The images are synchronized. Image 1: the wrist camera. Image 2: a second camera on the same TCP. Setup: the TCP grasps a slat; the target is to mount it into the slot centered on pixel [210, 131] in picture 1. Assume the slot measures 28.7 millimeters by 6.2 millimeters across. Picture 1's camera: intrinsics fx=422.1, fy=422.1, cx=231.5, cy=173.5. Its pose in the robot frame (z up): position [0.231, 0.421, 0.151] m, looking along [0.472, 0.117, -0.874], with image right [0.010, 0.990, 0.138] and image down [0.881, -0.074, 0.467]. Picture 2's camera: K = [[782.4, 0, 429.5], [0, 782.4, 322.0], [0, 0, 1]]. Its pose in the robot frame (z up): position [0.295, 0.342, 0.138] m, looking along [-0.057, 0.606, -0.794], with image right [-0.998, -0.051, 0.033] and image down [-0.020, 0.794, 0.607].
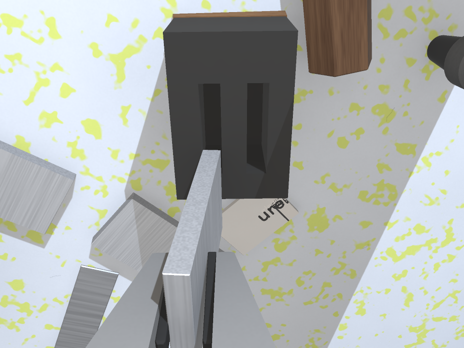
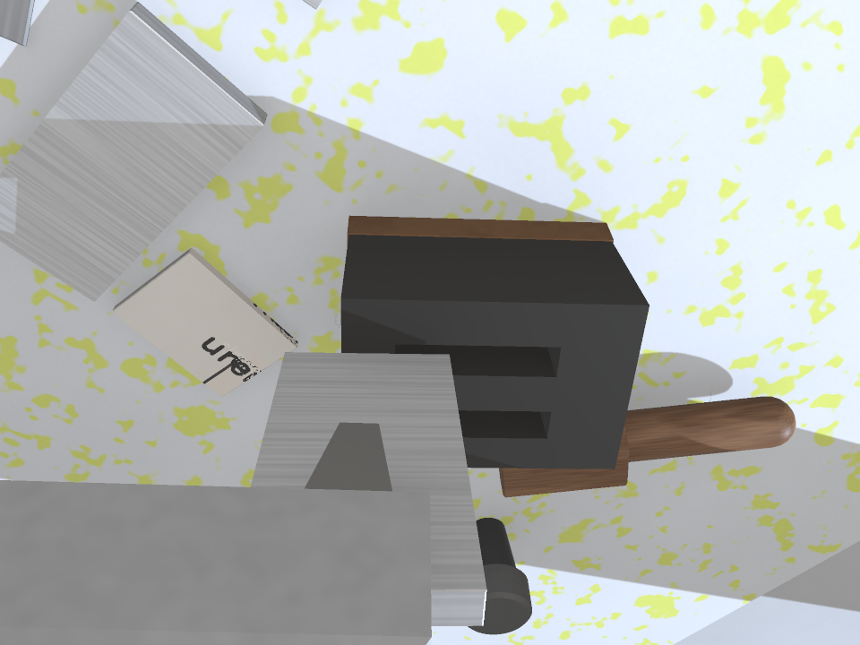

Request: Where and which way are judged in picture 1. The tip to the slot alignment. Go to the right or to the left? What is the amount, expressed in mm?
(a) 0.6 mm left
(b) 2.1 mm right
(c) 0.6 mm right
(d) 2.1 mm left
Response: d
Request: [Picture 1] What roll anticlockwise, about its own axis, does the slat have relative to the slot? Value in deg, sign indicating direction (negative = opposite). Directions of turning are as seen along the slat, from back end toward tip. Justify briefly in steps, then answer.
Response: Across its tip, its midline runs from (204, 189) to (221, 190)
Matched to the slot, that would run from (204, 189) to (221, 190)
So it's rolled about 0°
So: 0
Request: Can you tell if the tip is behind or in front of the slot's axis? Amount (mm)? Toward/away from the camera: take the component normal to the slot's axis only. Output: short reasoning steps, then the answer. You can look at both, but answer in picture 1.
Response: Picture 1: tip at (213, 190), slot at (210, 131)
Picture 2: tip at (367, 366), slot at (477, 360)
Let g be the gap along the axis, d the offset away from picture 1's camera, and s the offset to the right in picture 1
s ≈ 2.1 mm
In picture 1 it looks 18.2 mm out along the axis: 0.38 g + 0.92 d - 0.02 s = 18.2
In picture 2 it looks -2.1 mm out along the axis: 0.55 g - 0.26 d + 0.79 s = -2.1
Solving: g = 2.1 mm, d = 19.0 mm
So: 19.0 mm behind
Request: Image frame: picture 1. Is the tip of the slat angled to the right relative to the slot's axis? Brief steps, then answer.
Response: Tip at (213, 190)
50 mm back along its center line: (185, 309)
If it were straight, that would be at (206, 311)
The difference has a component of 20.7 px to the left
At about 4.79 px/mm, that's 20.7 / 4.79 = 4.3 mm
Its back end leans asin(4.3 / 50) = 5° that way, so its tip points to the right
So: Yes
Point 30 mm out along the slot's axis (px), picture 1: (206, 180)
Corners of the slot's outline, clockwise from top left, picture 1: (197, 83), (220, 83), (222, 173), (202, 174)
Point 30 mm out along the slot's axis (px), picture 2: (496, 476)
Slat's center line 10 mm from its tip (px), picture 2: (366, 396)
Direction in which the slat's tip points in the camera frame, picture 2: [-0.05, -0.42, 0.90]
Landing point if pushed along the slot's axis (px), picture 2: (367, 360)
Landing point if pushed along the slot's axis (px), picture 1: (213, 186)
